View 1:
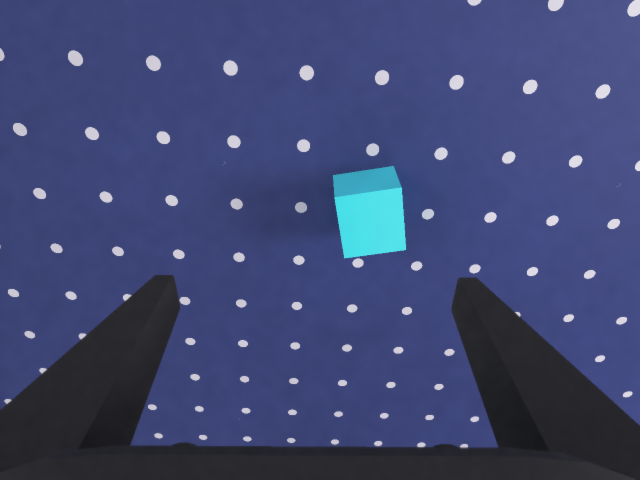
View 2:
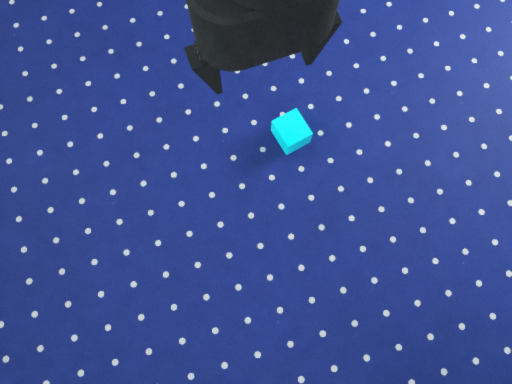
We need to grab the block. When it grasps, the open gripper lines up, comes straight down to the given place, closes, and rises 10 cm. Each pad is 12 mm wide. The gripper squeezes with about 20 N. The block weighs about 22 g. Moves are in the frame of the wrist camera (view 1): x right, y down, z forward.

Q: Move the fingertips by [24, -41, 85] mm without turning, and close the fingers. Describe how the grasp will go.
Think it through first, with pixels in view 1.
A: Open fingertips: [287, 182] and [449, 183]
Their height above the table: 11 mm
Way in: clear.
The fingers overlap it by 14 mm from their tips.
Width at the pads: 30 mm
Once gripped, the pads press on it about 5° from head-on.
Weight: about 22 g
Center of mass: [369, 212], 15 mm horizontally from the middle of where it's gripped
The pads can hold that.
Answer: It's held firmly, and lifts cleanly.

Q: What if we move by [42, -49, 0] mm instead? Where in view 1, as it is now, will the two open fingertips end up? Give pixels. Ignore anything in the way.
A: [330, 112] and [607, 115]

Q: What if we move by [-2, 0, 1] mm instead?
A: [170, 290] and [445, 292]

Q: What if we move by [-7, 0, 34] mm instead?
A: [189, 279] and [404, 281]

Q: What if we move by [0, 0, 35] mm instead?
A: [209, 279] and [424, 281]

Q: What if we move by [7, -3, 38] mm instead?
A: [230, 271] and [440, 273]
